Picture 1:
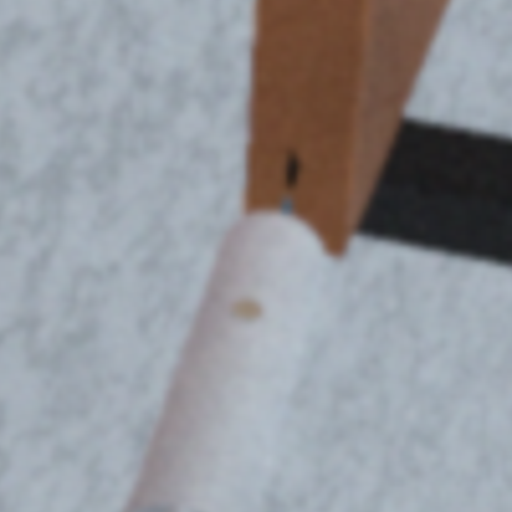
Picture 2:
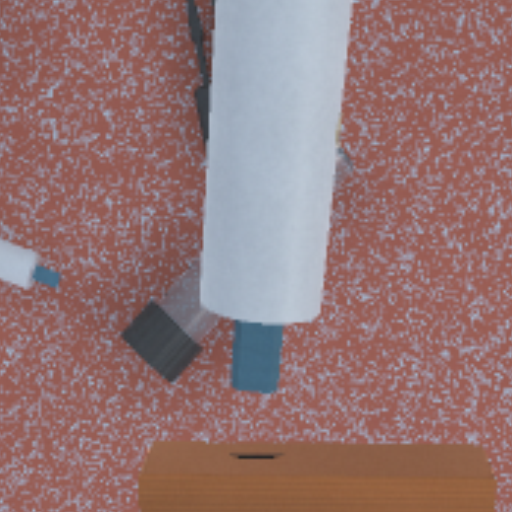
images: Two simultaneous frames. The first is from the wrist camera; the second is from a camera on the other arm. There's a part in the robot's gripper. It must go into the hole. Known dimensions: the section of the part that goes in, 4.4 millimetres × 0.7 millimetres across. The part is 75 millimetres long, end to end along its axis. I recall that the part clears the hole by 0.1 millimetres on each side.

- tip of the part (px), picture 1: (287, 213)
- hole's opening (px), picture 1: (292, 170)
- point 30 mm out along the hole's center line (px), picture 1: (198, 372)
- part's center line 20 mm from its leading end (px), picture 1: (246, 338)
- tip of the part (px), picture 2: (253, 390)
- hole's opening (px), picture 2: (255, 456)
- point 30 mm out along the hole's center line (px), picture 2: (251, 104)
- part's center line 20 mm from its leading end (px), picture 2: (271, 156)
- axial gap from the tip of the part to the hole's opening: 6.5 mm
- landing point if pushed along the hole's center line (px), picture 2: (254, 460)
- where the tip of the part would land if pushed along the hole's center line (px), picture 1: (305, 172)

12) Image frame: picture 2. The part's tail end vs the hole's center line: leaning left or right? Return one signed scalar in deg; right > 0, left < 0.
5

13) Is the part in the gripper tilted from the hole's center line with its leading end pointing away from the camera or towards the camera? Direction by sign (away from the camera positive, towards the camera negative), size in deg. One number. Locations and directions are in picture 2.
6

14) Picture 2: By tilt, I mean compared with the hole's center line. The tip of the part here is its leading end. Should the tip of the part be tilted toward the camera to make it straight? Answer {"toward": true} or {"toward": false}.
{"toward": true}

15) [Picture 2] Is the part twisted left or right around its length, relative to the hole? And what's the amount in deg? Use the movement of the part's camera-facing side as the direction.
Can't tell exactly from this view: probably between 15° left and 13° right. I'd look again from closer, or from another side.

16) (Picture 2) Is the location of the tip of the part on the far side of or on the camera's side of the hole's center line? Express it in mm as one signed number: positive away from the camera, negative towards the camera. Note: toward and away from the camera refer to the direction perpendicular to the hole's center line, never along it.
-1.3

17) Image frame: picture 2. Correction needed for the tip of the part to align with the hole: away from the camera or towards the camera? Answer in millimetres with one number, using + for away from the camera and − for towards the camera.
1.3
